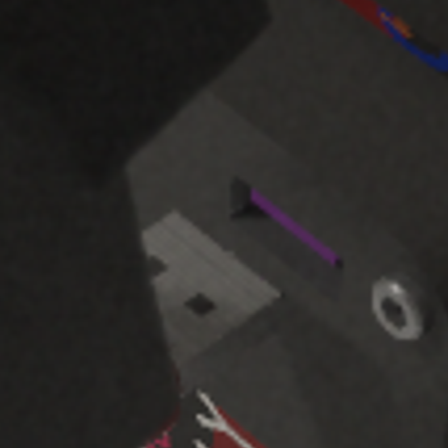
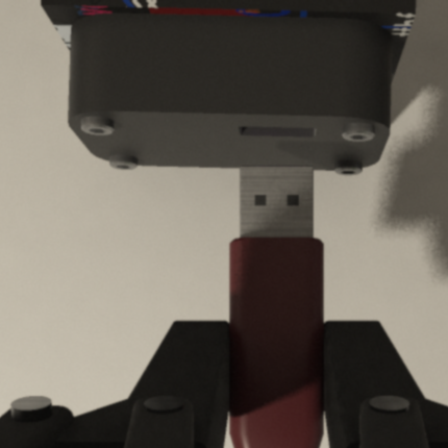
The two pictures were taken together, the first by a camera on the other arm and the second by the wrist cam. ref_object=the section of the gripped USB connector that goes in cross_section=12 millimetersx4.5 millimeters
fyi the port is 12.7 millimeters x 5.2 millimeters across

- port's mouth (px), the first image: (285,239)
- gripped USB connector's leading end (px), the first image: (227,270)
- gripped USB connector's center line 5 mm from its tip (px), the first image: (181,300)
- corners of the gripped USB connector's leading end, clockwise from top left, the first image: (175,208), (284,293), (279,332), (172,247)
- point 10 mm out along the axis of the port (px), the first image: (191,298)
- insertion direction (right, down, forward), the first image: [0.78, -0.47, 0.43]
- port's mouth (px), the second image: (277,131)
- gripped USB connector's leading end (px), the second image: (276,168)
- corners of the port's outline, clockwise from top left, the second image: (238,126), (316,128), (315,137), (240,135)
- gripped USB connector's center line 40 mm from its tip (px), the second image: (276,411)
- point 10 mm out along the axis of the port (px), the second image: (275,191)
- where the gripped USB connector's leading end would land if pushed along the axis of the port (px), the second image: (277,130)
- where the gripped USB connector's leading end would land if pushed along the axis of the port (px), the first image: (286,232)
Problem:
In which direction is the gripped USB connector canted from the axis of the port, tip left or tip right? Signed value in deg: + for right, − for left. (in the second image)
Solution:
-2
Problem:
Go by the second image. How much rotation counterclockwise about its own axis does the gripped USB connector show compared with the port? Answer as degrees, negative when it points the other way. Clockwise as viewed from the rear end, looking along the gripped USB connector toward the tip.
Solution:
-1
